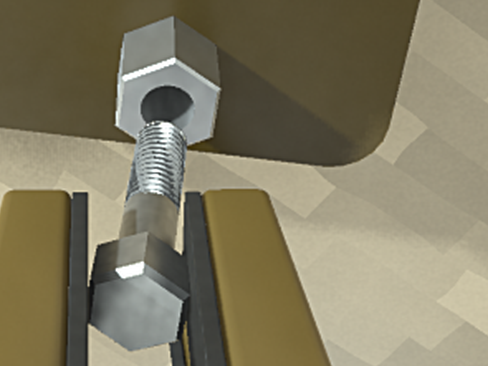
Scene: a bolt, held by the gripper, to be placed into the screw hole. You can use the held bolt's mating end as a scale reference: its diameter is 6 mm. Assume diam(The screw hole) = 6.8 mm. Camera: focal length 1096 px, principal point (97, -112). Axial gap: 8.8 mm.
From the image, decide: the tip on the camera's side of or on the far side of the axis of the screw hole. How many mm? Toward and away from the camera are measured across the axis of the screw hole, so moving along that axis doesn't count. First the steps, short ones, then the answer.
Tip at (162, 141), screw hole at (167, 109)
Gap along the axis ≈ 8.8 mm
Pushed straight in, it lands at (161, 100)
Its miss has a component of 8.8 px towards the camera
Scale that way ≈ 6.94 px/mm
Offset = 8.8 / 6.94 = 1.3 mm
Final answer: 1.3 mm to the camera's side

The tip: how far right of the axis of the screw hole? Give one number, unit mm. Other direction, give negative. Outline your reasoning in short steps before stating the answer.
Tip at (162, 141), screw hole at (167, 109)
Gap along the axis ≈ 8.8 mm
Pushed straight in, it lands at (161, 100)
Its miss has a component of 5.5 px left
Scale that way ≈ 8.08 px/mm
Offset = 5.5 / 8.08 = 0.7 mm
Final answer: -0.7

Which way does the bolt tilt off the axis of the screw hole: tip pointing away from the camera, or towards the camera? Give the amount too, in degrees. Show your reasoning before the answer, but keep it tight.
Tip at (162, 141)
20 mm back along its center line: (144, 256)
If it were straight, that would be at (163, 258)
The difference has a component of 0.6 px towards the camera
At about 8.15 px/mm, that's 0.6 / 8.15 = 0.1 mm
Its rear end leans asin(0.1 / 20) = 0° that way
Final answer: 0°

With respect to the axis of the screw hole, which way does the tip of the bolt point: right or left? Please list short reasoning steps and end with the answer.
Tip at (162, 141)
20 mm back along its center line: (144, 256)
If it were straight, that would be at (163, 258)
The difference has a component of 18.8 px left
At about 10.07 px/mm, that's 18.8 / 10.07 = 1.9 mm
Its rear end leans asin(1.9 / 20) = 5° that way, so its tip points right
Final answer: right

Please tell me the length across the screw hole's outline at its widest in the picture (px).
55

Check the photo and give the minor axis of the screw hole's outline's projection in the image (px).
46

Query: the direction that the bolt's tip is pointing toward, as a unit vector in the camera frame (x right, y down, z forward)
[0.14, -0.36, 0.92]

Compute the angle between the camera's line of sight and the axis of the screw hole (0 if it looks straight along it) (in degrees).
33

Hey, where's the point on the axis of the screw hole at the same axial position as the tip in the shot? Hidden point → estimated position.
(168, 150)
